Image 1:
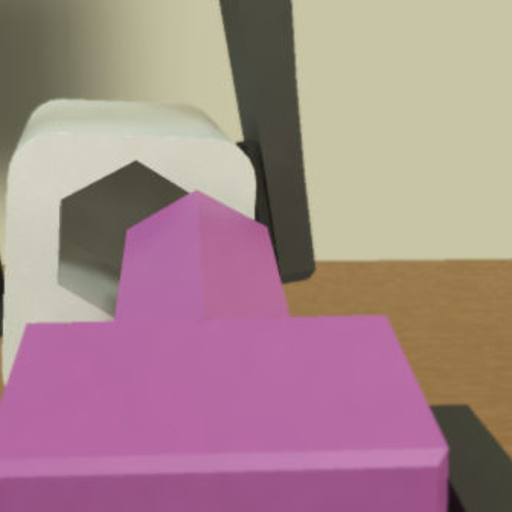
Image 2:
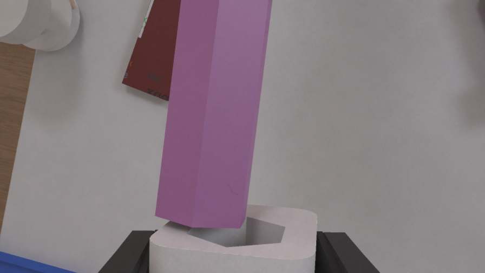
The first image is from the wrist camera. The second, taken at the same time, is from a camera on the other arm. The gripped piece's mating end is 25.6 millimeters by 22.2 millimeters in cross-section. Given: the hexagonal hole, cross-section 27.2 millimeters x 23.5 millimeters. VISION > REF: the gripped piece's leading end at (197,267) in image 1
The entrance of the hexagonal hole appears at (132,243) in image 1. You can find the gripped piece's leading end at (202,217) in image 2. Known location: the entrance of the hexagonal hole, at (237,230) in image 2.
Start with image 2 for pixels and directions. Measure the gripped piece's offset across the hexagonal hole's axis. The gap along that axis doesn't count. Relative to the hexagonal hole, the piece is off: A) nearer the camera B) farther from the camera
B
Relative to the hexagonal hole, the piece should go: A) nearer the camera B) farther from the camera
A
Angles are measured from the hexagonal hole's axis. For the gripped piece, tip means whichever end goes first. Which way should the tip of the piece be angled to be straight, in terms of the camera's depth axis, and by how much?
Away from the camera, 4°
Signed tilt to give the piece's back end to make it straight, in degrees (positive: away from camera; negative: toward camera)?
-4°
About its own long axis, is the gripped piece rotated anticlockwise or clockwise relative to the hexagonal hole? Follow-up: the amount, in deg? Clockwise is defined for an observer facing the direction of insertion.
anticlockwise, 4°
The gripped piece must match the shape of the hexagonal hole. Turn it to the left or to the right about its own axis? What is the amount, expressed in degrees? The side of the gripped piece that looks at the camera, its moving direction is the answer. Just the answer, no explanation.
left, 4°
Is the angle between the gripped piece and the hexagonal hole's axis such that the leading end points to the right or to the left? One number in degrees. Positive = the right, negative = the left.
-5
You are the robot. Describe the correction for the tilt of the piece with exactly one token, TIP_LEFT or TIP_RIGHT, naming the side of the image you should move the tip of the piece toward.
TIP_RIGHT
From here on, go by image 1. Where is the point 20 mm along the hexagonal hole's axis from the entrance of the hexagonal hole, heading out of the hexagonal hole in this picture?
(137,272)
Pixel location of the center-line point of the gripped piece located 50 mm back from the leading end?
(204,394)
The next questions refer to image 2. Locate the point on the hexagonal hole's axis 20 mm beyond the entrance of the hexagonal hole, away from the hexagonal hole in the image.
(240,153)
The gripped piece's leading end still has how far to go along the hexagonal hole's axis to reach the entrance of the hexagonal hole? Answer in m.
0.002 m
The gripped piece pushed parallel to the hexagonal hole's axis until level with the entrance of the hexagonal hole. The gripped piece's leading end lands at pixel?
(201,223)
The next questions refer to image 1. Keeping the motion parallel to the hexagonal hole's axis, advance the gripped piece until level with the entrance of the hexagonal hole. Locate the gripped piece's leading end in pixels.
(196,265)
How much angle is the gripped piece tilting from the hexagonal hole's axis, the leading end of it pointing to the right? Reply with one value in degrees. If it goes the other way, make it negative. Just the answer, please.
4
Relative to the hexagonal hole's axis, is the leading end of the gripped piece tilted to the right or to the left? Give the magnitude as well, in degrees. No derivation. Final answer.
right, 4°
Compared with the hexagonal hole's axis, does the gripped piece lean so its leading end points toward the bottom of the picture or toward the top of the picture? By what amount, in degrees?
up, 5°
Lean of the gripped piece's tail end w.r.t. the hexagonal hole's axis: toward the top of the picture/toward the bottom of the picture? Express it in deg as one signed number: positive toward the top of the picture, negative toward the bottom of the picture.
-5
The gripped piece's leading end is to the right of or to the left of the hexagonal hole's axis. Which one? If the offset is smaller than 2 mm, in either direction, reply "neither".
right
